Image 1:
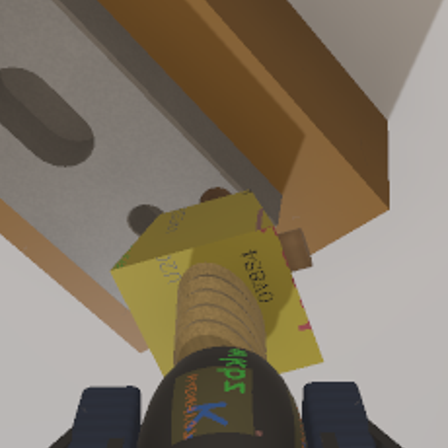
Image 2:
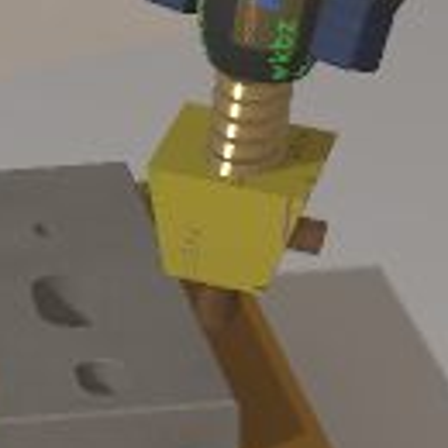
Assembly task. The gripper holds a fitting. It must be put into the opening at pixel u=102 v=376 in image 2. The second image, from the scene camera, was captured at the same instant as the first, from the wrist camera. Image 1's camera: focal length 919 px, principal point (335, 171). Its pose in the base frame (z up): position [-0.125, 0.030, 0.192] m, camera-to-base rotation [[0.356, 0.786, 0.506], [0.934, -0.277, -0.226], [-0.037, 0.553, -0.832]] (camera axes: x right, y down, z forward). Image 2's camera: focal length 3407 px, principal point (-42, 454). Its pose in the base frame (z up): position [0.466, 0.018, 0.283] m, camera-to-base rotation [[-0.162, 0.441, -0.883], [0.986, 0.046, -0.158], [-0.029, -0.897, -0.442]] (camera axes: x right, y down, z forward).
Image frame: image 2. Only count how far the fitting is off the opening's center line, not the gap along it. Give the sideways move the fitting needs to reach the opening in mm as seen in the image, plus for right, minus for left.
-18.7 mm
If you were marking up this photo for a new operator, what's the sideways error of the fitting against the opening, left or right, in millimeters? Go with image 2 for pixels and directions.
Right, 18.7 mm
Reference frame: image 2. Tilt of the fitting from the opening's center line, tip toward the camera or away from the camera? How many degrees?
2° away
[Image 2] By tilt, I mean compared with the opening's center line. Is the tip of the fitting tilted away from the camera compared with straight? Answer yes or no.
yes
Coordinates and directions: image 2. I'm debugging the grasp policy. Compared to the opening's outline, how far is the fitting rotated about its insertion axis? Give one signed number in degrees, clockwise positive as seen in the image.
23°
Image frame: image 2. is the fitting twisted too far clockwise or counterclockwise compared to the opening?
clockwise
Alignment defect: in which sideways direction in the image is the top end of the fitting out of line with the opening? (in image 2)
Right
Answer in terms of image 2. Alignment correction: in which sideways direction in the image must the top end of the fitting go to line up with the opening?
Left
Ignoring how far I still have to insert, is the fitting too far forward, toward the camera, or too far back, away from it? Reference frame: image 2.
It's too far back.
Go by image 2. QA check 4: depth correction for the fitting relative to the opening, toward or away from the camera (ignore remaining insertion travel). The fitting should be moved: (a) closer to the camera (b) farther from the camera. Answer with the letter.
a
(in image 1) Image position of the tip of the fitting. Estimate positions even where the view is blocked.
(222, 212)
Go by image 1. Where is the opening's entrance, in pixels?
(158, 230)
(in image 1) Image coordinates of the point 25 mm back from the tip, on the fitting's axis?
(222, 301)
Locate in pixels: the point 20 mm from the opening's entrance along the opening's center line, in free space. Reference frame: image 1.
(136, 297)
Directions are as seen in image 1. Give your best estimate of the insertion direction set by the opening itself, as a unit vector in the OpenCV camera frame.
[0.04, -0.55, 0.83]
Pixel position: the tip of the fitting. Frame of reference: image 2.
(217, 313)
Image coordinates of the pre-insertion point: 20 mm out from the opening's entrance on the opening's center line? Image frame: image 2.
(101, 263)
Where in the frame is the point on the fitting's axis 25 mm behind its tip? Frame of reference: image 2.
(240, 174)
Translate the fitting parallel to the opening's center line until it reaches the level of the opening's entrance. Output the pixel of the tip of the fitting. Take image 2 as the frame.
(217, 366)
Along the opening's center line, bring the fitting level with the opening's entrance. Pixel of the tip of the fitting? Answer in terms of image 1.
(228, 183)
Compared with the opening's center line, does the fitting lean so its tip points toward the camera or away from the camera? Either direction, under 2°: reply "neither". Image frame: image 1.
away
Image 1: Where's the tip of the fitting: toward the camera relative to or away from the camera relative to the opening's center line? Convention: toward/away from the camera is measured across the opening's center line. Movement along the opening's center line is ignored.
toward
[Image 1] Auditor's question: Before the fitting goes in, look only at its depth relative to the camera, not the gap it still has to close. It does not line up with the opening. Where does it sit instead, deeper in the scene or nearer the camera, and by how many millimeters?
Nearer the camera, 15.8 mm
